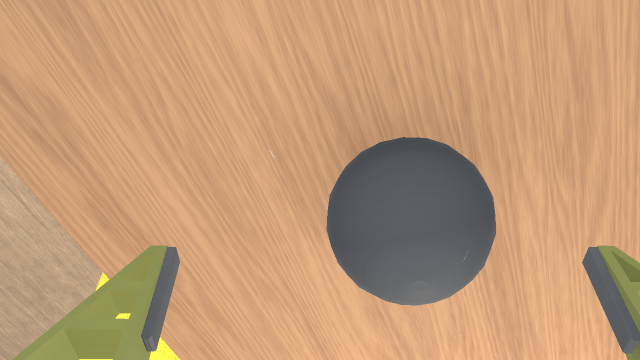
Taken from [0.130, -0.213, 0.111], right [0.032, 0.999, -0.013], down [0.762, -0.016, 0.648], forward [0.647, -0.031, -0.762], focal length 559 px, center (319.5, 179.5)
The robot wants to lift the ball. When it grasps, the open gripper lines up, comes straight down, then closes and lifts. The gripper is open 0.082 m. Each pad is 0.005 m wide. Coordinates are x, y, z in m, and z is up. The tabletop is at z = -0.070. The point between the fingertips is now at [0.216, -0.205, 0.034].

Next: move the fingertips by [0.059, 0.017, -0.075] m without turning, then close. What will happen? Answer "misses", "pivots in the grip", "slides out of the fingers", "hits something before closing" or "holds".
holds

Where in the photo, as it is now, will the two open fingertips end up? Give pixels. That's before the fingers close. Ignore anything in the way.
[296, 209] and [518, 209]

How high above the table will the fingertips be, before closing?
0.029 m

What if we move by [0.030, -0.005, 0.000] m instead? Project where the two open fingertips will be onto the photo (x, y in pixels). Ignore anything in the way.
[181, 338] and [527, 339]

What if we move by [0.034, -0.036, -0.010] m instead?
[73, 315] and [392, 316]

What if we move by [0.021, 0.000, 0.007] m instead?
[191, 342] and [568, 344]
